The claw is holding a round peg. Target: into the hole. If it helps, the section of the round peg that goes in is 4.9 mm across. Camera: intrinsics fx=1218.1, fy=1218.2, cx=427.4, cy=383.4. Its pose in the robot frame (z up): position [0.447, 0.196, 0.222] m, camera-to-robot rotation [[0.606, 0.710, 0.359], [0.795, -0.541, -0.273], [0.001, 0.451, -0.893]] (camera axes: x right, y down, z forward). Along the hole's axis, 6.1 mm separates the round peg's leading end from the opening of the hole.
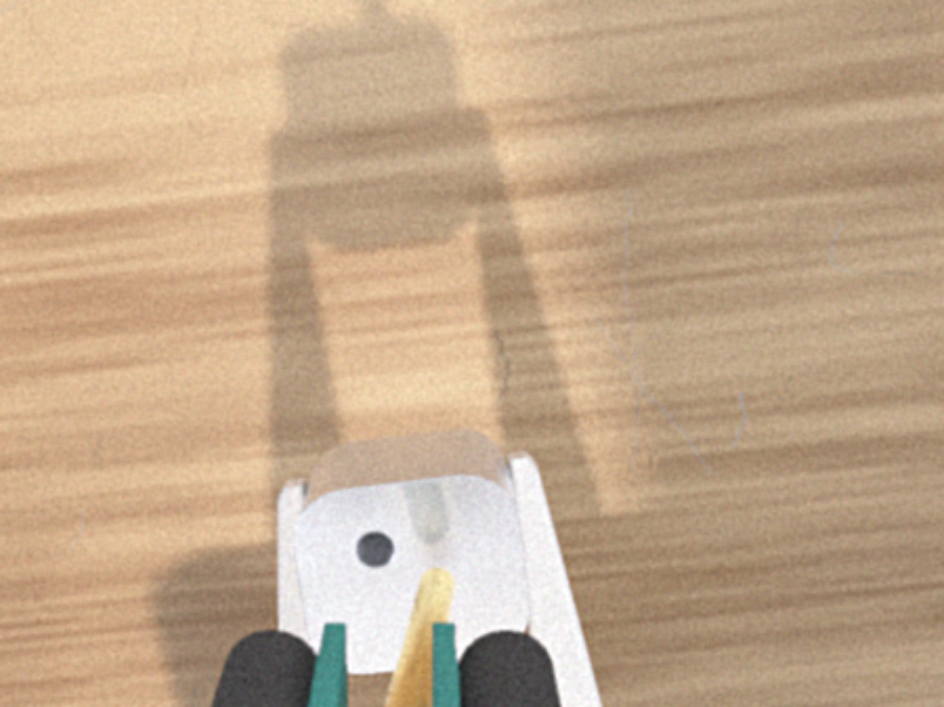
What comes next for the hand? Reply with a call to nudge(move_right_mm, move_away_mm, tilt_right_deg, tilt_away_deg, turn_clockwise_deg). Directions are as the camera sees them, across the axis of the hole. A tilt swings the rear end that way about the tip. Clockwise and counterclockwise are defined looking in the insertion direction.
nudge(-8.5, -2.0, 6, -1, 0)
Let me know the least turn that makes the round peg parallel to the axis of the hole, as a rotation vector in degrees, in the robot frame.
[-5, 3, -1]
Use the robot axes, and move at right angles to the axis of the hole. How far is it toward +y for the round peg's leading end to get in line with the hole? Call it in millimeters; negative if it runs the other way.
-5.2
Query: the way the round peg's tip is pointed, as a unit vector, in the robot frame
[0.25, -0.06, -0.97]
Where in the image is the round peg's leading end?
(437, 584)
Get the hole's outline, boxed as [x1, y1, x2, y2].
[356, 531, 394, 568]
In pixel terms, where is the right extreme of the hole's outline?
(394, 551)
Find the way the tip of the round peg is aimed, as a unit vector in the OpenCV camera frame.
[0.10, -0.23, 0.97]
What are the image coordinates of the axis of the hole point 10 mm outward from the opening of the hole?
(371, 577)
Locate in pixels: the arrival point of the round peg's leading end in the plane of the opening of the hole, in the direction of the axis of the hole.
(437, 567)
